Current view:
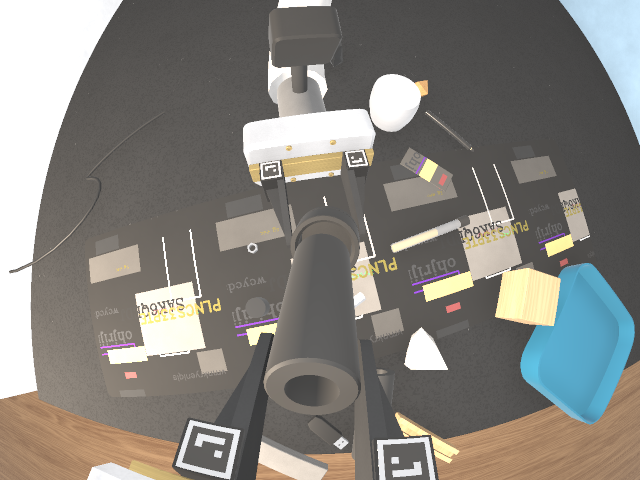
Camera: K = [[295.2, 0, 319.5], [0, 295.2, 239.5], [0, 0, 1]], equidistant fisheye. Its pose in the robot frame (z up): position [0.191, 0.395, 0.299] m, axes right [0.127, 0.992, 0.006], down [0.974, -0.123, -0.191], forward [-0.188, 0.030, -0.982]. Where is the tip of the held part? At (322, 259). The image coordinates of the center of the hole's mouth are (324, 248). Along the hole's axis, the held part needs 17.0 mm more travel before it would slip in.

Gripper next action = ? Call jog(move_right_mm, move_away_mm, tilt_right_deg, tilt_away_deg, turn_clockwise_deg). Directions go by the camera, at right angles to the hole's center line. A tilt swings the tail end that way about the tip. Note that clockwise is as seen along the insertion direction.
jog(0.1, 0.6, -4, -2, 0)
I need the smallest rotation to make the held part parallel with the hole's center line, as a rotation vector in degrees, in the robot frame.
[3, -3, -2]
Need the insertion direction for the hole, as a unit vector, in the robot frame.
[-0.52, 0.18, -0.83]
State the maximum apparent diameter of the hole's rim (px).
54 px
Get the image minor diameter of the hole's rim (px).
49 px
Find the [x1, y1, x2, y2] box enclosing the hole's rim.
[297, 223, 352, 272]
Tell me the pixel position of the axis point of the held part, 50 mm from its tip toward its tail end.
(318, 309)
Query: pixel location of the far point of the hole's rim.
(319, 272)
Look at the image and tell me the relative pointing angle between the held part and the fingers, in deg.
5°
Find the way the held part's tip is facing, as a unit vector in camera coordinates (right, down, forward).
[0.04, -0.42, 0.91]
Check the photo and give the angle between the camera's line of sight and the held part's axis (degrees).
29°
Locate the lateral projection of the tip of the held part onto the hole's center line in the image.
(322, 259)
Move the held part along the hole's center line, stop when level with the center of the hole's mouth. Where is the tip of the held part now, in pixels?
(324, 248)
